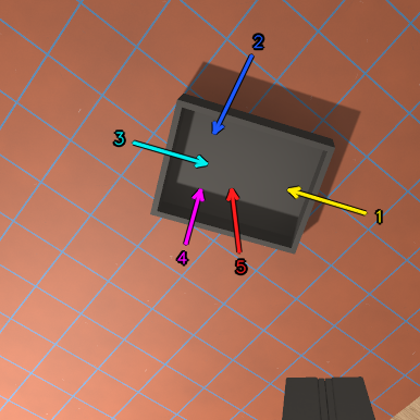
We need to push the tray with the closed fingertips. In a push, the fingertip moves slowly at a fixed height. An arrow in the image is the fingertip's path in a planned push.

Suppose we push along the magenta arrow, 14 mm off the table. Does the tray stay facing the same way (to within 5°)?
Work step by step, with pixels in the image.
The push goes from (185, 243) to (200, 190).
In the image, it goes mostly up.
The center of mass is at (241, 174). Projected to the push's height, it's at (240, 179).
The push's line passes left of the center of mass.
Pushing up, left of the center of mass, turns it clockwise.
Answer: No.
